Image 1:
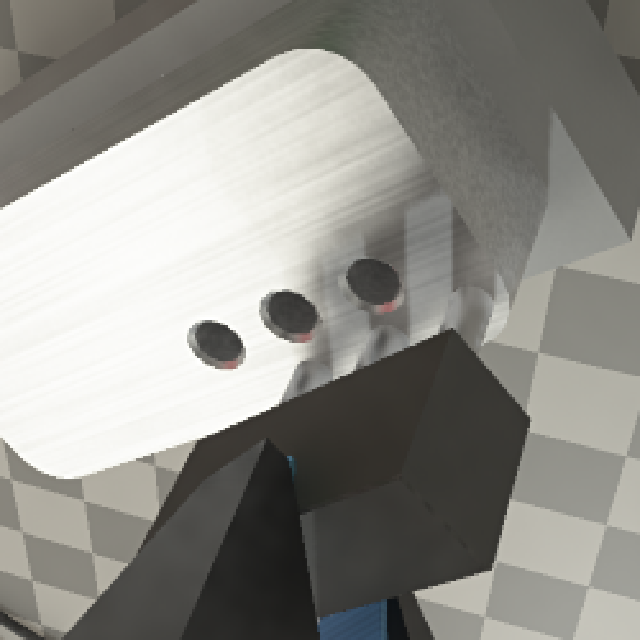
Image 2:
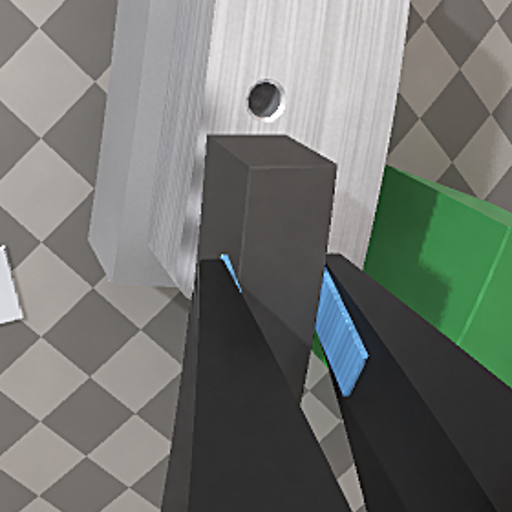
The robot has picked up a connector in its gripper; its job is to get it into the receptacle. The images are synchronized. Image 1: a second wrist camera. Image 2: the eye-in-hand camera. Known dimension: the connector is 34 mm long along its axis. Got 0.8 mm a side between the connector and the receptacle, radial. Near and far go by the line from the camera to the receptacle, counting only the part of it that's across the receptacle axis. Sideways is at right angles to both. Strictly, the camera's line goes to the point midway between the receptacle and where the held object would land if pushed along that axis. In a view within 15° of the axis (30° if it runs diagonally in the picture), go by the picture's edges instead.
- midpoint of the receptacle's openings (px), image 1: (290, 316)
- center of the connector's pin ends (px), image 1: (389, 340)
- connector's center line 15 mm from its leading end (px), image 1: (351, 432)
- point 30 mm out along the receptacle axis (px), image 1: (186, 499)
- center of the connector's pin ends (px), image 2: (209, 219)
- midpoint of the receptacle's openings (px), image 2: (255, 168)
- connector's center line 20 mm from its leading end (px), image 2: (246, 260)
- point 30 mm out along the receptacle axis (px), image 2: (332, 221)
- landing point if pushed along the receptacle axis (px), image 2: (209, 219)
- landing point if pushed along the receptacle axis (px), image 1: (389, 339)
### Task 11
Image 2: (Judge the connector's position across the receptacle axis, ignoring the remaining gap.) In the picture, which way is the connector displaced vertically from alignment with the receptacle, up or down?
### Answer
Down
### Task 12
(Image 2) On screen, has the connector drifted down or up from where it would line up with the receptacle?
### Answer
Down
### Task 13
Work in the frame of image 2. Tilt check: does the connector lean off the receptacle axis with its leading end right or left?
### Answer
right
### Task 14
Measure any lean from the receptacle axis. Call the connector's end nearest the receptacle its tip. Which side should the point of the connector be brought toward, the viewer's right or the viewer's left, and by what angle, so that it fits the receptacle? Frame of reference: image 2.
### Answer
The viewer's left, 2.1°
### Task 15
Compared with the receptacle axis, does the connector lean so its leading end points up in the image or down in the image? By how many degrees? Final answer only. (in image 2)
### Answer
0.2 deg down
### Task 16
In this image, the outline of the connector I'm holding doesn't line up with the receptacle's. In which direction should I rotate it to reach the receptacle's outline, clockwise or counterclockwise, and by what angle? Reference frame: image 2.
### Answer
Clockwise, 5.0°.
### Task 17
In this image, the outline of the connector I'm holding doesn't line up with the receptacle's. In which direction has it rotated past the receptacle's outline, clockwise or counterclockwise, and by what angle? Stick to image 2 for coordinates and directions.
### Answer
Counterclockwise, 5.0°.
